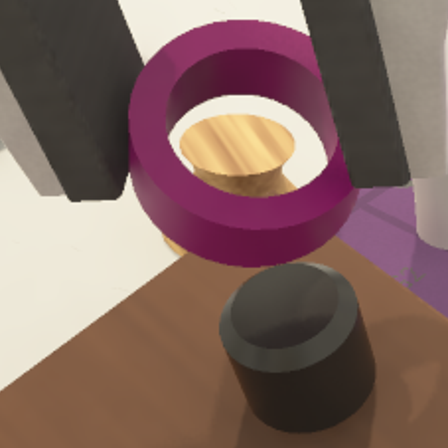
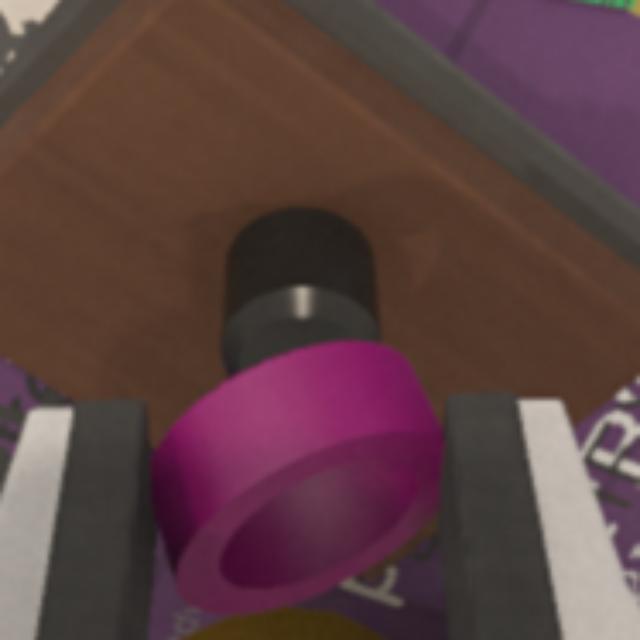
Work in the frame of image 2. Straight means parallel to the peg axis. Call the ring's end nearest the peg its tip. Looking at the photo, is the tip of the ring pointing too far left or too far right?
It's pointing too far left.
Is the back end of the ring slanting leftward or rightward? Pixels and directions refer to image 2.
It slants rightward.
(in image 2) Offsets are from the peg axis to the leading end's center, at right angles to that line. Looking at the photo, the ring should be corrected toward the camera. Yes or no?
No
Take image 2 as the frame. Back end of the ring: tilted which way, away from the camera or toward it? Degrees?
Away from the camera, 14°
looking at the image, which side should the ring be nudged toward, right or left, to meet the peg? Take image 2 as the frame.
right
